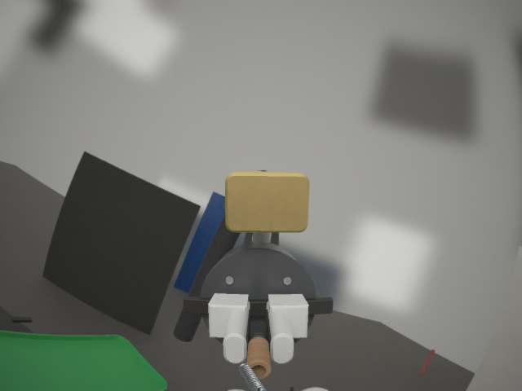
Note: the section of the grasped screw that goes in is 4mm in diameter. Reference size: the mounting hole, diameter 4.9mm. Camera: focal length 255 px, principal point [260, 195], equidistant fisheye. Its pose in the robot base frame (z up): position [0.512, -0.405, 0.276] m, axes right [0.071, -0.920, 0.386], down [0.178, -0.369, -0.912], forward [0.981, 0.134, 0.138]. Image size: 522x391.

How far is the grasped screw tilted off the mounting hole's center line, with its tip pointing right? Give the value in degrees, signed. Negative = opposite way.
-18
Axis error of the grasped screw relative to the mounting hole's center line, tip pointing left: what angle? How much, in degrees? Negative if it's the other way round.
+18
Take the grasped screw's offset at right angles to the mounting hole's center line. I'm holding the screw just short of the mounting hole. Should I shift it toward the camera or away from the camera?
I should shift it away from the camera.
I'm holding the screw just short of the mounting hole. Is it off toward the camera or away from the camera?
It's off toward the camera.
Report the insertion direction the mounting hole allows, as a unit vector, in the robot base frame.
[0.99, 0.11, 0.04]
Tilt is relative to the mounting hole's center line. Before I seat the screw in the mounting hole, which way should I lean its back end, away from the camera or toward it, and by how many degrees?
Away from the camera, by 3 degrees.
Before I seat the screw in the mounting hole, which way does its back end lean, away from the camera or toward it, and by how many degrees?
Toward the camera, by 3 degrees.
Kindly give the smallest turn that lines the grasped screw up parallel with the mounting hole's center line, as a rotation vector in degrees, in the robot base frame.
[2, -9, -16]
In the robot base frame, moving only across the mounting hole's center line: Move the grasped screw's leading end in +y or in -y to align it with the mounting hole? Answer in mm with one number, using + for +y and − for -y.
-5
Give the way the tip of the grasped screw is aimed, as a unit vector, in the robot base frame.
[0.92, 0.38, -0.12]
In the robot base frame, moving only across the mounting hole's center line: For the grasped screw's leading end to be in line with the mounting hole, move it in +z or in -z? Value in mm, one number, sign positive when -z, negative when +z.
+2
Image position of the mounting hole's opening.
[258, 370]
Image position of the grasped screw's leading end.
[244, 368]
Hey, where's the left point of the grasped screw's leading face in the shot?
[238, 368]
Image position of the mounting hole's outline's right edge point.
[266, 371]
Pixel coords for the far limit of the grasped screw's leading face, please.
[244, 373]
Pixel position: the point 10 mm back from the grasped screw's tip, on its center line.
[254, 384]
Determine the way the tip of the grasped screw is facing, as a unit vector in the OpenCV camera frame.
[-0.33, 0.13, 0.94]
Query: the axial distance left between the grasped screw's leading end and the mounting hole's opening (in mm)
4 mm
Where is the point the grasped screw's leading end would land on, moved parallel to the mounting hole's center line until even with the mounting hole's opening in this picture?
[244, 362]
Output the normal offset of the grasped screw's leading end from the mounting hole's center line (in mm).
6 mm
